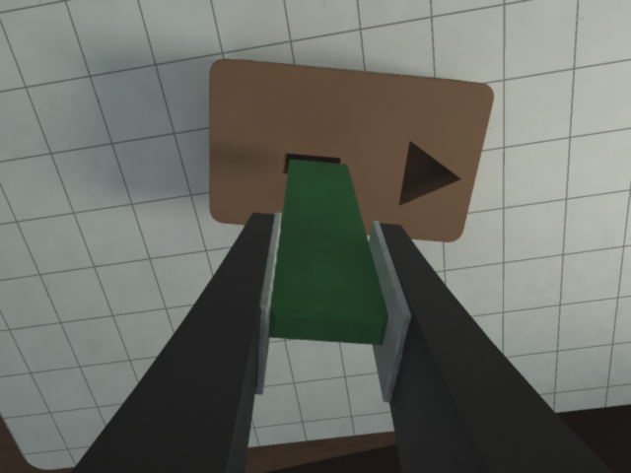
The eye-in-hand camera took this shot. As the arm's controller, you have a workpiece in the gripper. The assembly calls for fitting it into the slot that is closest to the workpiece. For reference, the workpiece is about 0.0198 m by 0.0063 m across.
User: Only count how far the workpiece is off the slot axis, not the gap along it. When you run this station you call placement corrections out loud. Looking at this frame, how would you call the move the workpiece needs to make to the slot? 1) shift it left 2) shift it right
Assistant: 1

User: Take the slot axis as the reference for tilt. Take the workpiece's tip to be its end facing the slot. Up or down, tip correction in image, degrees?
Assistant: Down 5°

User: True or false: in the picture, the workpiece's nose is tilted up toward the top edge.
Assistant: True

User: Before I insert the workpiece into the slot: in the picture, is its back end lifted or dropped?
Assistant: Dropped

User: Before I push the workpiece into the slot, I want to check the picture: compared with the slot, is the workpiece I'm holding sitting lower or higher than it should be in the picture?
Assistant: higher

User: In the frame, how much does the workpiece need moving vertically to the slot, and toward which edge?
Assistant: 1.9 mm, toward the bottom edge
